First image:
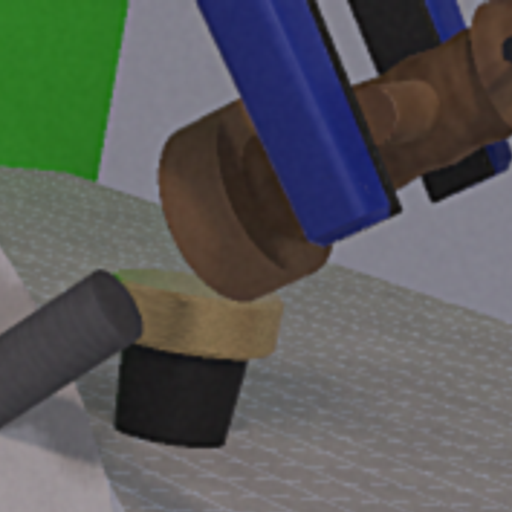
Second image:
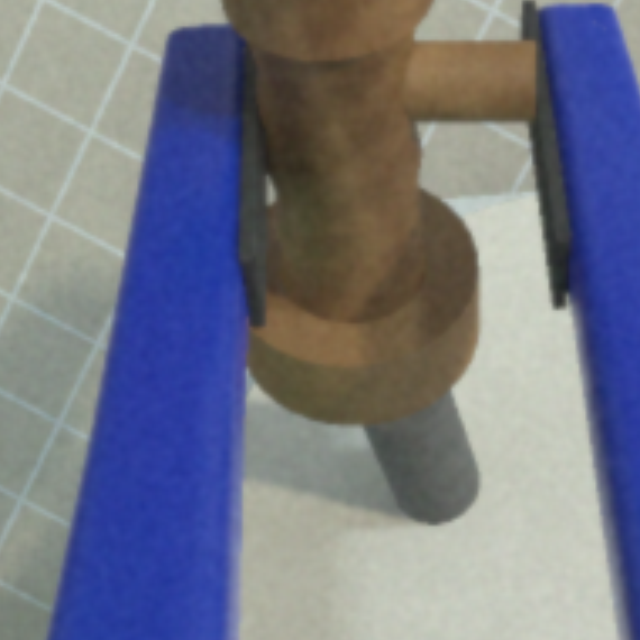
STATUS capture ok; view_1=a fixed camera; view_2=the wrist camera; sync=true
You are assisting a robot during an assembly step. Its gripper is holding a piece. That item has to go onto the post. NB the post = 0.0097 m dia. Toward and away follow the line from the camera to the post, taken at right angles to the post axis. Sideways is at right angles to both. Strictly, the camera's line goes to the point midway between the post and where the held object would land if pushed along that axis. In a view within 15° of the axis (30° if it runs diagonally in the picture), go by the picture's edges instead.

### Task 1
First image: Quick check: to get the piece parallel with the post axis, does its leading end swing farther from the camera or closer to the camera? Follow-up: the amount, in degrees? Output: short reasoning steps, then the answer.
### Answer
If it were straight, the piece would be seen about 68° from end-on
It's seen about 59° from end-on
Its tail end leans 68 - 59 = 9° closer to the camera, so its leading end points farther from the camera
=> Closer, 9°
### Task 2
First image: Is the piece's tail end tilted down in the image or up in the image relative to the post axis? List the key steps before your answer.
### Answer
Leading end at (216, 215)
30 mm back along its center line: (434, 108)
If it were straight, that would be at (434, 70)
The difference has a component of 32.3 px down in the image
At about 9.12 px/mm, that's 32.3 / 9.12 = 3.5 mm
Its tail end leans asin(3.5 / 30) = 7° that way, so its leading end points up in the image
=> Down
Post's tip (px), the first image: (117, 304)
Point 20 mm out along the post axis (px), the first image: (253, 214)
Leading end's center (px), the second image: (360, 329)
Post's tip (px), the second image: (398, 387)
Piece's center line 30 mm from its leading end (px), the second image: (337, 87)
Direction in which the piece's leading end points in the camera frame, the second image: [0.02, 0.70, 0.72]
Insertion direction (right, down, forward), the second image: [0.16, 0.58, 0.80]
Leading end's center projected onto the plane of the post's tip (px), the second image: (393, 410)
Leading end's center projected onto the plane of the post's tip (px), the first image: (109, 286)
